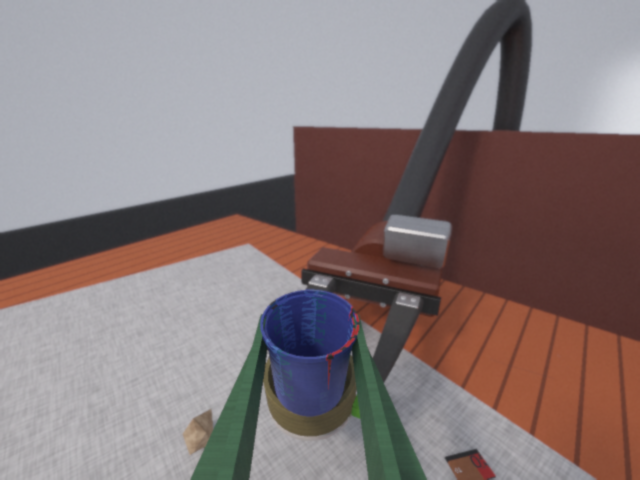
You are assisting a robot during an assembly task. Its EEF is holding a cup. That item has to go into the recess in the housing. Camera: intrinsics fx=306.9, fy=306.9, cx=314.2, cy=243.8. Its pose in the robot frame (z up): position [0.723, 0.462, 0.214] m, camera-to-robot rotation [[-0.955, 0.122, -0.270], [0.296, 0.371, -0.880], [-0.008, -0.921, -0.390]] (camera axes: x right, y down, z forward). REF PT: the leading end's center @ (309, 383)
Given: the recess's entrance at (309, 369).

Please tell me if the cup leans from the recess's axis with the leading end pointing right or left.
left

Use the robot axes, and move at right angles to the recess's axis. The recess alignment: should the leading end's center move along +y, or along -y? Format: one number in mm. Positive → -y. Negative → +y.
13.1

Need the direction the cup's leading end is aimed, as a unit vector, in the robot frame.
[-0.01, -0.10, -0.99]

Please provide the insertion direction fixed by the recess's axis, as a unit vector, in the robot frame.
[-0.06, -0.09, -0.99]

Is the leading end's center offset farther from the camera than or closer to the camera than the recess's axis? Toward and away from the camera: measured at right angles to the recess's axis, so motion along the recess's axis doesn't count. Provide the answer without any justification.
closer

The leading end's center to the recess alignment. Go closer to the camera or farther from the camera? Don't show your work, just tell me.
farther

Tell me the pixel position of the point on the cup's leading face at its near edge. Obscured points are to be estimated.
(311, 416)

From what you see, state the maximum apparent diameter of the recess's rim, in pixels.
84 px

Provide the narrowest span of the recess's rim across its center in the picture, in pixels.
71 px

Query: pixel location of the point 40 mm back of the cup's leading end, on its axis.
(309, 324)

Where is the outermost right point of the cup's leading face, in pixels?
(343, 381)

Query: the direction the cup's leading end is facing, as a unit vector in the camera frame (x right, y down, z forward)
[-0.01, 0.88, 0.48]

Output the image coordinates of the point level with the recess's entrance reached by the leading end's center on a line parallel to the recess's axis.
(310, 392)
